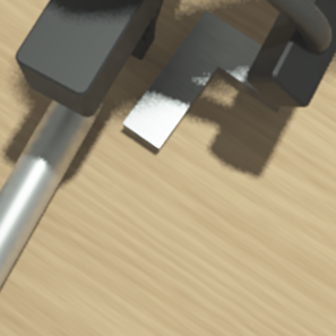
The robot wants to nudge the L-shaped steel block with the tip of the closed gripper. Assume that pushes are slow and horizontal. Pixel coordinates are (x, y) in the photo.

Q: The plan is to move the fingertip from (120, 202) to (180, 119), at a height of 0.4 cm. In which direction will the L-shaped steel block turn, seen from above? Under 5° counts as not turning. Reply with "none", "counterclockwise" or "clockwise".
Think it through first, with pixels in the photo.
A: In the photo, it goes mostly up.
The center of mass is at (208, 78).
The push's line passes through the center of mass.
Pushing up, through the center of mass, slides it with almost no turn.
Answer: none
